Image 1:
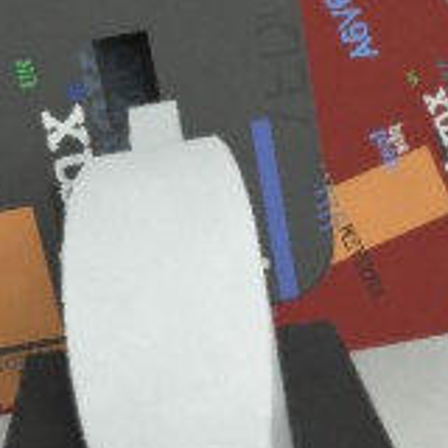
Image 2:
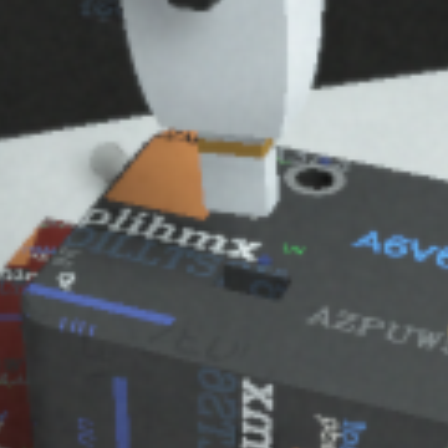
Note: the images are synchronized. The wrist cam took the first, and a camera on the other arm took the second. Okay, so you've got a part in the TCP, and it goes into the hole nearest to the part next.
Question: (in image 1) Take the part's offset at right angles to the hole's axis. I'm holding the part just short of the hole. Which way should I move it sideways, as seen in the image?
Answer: Left.
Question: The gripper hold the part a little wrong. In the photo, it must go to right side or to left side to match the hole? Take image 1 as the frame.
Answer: Left side
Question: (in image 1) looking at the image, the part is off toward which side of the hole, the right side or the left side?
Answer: the right side
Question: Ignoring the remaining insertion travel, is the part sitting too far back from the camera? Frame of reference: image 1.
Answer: Yes.
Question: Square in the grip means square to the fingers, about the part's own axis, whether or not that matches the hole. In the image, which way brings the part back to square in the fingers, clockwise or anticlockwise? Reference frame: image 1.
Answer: clockwise
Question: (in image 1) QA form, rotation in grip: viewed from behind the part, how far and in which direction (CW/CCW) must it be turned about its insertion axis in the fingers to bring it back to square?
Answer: 5° CW
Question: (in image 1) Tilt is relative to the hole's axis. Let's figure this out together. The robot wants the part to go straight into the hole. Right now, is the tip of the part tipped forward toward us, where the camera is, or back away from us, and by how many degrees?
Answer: Forward toward us, 6 degrees.
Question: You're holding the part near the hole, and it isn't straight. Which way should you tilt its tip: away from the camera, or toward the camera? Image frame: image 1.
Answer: away
